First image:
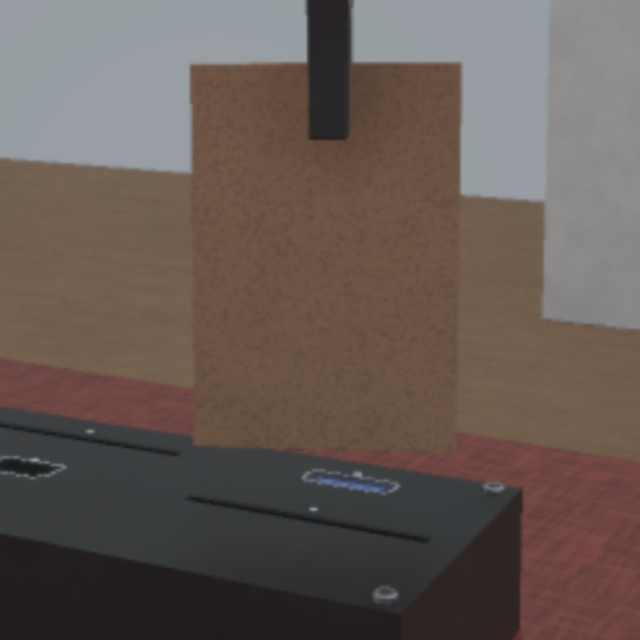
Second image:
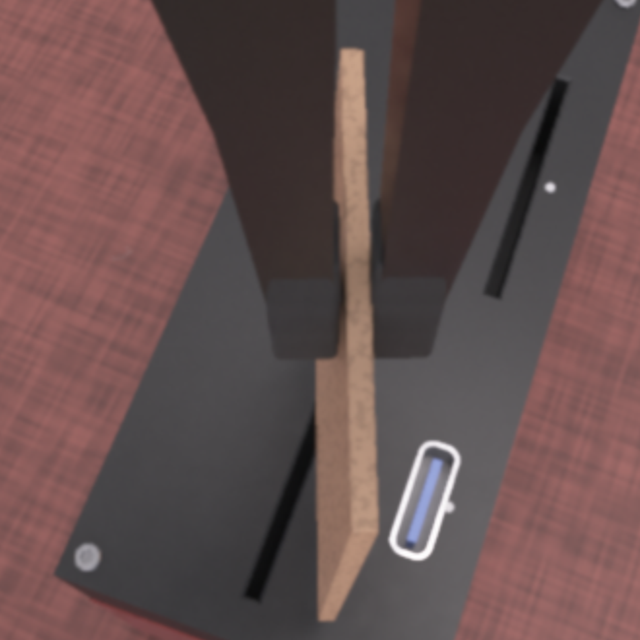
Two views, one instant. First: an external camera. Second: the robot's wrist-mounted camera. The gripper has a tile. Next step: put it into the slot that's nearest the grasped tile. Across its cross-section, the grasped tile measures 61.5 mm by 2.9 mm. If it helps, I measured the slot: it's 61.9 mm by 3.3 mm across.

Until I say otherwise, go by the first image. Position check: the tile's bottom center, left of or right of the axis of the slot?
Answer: right
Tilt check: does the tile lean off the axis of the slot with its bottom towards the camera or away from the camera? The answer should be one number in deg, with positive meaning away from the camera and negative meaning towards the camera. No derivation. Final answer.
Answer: -3
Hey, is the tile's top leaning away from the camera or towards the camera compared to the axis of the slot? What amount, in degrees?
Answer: 3° away
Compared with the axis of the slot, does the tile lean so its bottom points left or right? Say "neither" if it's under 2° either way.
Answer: neither
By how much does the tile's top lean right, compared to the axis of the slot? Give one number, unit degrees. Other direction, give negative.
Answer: 0
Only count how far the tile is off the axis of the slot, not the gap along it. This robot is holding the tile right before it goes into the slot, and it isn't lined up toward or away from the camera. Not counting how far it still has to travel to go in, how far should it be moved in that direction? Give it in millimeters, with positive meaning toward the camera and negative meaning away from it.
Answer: +4 mm
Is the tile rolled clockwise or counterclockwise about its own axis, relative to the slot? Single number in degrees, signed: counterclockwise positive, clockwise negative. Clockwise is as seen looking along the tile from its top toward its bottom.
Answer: 21
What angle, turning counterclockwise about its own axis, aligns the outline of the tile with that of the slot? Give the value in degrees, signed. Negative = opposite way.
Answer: -21
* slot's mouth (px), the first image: (304, 517)
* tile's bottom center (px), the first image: (324, 448)
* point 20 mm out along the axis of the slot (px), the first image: (303, 436)
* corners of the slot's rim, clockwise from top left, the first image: (186, 499), (193, 494), (430, 536), (425, 541)
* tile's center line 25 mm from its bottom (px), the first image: (324, 345)
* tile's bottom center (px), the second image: (324, 458)
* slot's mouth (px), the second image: (304, 456)
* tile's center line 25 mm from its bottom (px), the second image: (330, 423)
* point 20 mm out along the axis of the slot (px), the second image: (302, 430)
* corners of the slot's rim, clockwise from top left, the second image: (346, 326), (360, 330), (258, 601), (243, 595)
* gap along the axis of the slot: 16 mm
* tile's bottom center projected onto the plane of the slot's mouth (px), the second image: (324, 477)
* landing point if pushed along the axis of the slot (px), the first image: (324, 511)
